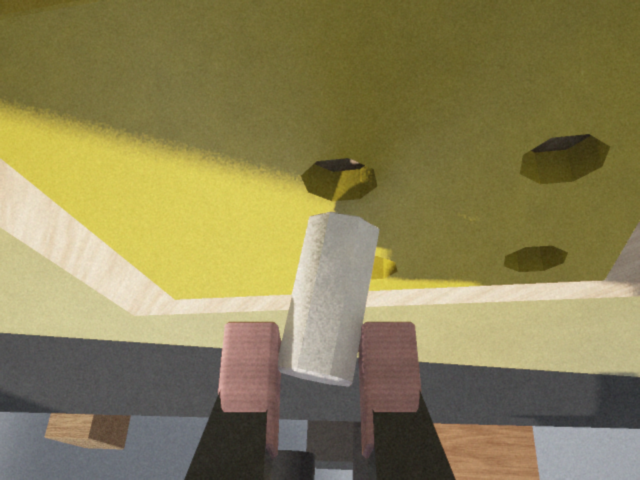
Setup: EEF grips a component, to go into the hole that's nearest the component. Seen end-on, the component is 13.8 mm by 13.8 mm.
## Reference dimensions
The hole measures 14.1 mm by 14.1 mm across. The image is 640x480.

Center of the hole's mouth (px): (339, 181)
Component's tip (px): (344, 226)
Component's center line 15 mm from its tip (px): (329, 298)
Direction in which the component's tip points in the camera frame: [0.20, -0.92, 0.33]
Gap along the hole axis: 6.2 mm
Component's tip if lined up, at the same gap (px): (338, 208)
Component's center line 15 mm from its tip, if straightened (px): (342, 296)
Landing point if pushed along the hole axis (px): (344, 199)
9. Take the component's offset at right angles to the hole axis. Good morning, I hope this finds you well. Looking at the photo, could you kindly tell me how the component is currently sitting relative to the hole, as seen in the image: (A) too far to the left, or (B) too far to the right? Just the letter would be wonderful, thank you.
B
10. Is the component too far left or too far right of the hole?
right
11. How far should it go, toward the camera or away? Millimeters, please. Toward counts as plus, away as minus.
+6.7 mm
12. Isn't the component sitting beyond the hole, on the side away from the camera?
Yes
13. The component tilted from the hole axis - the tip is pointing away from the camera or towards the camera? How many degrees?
8 degrees towards
